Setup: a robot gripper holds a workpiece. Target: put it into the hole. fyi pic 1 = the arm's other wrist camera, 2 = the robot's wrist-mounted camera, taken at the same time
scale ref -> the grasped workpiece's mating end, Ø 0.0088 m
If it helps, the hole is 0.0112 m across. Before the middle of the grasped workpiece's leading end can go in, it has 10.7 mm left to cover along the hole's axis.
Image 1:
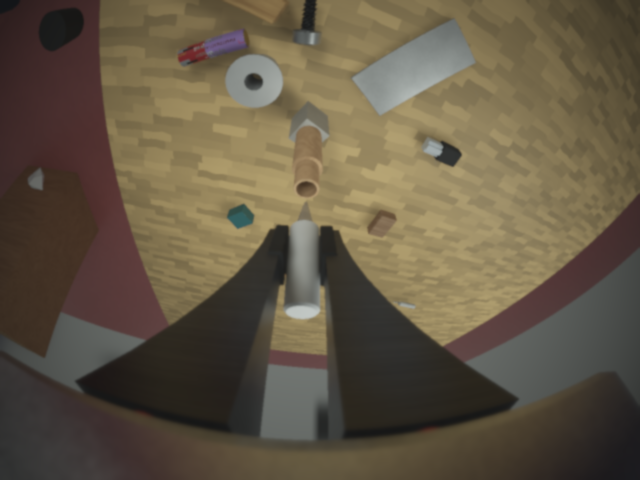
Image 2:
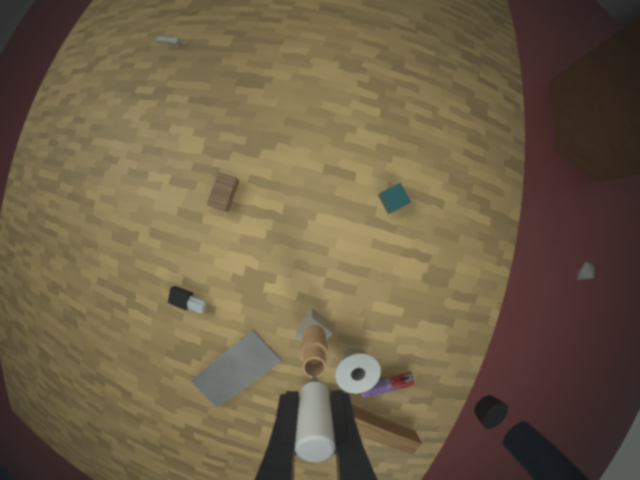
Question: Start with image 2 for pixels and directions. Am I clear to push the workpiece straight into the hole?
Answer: Yes. It's lined up and straight, so slide it straight in.
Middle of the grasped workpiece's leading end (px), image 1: (305, 202)
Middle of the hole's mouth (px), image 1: (306, 189)
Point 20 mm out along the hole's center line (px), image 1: (305, 216)
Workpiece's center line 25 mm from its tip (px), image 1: (304, 241)
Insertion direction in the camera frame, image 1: [0.02, -0.77, 0.63]
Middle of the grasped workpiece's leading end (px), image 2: (314, 376)
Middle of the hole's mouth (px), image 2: (314, 367)
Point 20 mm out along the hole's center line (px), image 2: (314, 384)
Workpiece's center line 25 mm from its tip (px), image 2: (314, 401)
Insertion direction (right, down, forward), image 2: [0.01, 0.01, 1.00]
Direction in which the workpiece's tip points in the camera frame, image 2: [0.01, 0.01, 1.00]
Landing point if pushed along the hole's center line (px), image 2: (314, 368)
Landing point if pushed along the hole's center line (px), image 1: (306, 189)
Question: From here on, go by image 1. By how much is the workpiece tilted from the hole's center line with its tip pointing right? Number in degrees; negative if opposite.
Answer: 0
